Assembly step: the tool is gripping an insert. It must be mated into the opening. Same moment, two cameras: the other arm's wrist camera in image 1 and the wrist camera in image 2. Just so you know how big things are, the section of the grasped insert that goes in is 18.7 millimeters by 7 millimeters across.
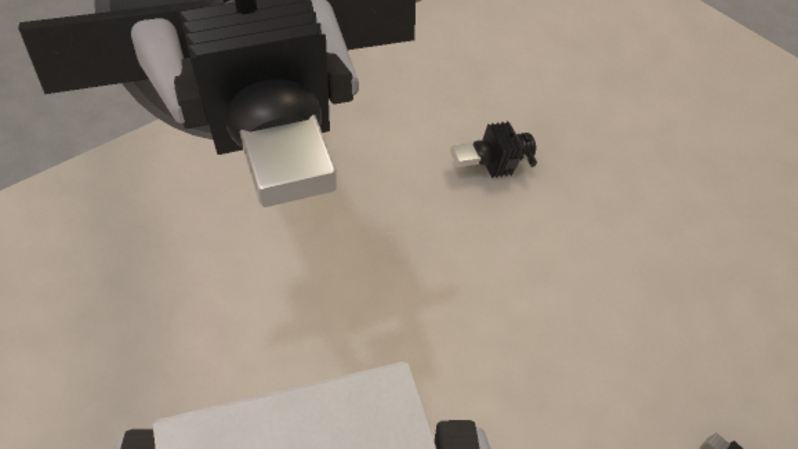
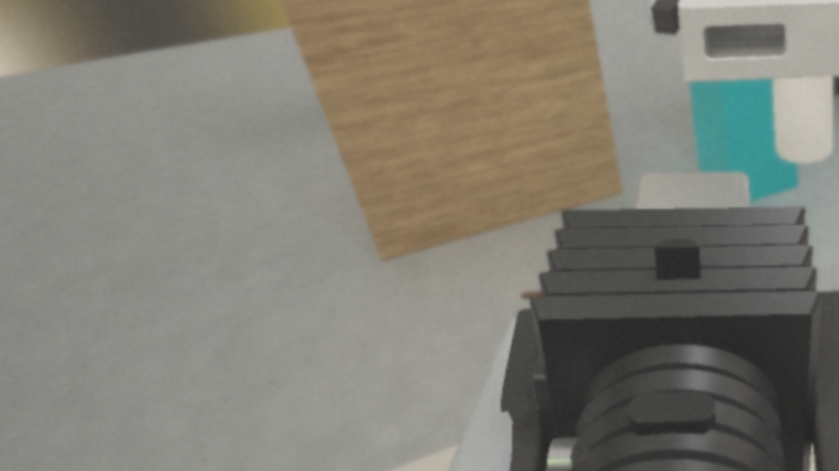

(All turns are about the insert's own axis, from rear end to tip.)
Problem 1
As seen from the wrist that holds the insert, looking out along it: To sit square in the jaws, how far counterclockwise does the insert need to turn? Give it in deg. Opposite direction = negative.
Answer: 3

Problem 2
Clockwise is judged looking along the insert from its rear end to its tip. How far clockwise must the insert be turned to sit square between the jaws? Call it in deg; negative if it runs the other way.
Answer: -3

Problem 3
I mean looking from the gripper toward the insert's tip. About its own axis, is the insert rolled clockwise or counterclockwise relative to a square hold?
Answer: Clockwise
